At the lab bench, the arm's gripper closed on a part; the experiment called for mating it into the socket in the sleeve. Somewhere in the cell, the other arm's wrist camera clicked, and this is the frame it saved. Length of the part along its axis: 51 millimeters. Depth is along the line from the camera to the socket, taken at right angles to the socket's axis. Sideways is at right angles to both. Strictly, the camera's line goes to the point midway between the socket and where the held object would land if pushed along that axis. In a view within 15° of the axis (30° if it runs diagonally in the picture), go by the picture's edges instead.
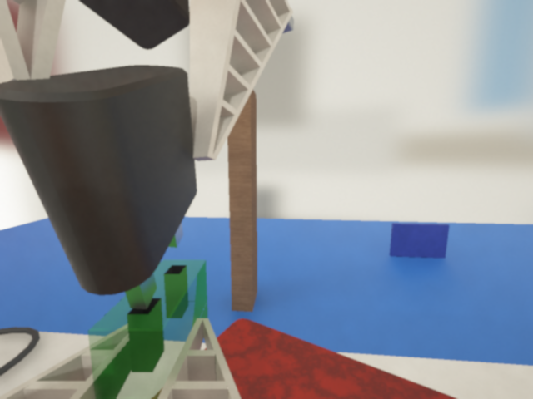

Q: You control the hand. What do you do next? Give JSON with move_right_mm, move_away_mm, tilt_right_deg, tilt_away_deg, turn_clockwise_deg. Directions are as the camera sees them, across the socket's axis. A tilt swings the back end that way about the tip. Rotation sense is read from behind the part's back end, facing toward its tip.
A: {"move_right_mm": 0.0, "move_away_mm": 0.0, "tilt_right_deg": 5, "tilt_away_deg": 23, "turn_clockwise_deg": -1}
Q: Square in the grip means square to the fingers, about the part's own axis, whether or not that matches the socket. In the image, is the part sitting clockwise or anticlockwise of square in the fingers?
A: anticlockwise
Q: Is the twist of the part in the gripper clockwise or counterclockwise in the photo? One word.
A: counterclockwise
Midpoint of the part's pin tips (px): (161, 266)
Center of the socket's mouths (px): (162, 284)
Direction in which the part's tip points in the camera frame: [-0.07, 0.85, 0.52]
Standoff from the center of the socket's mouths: 5.7 mm
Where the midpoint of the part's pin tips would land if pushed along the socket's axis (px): (162, 284)
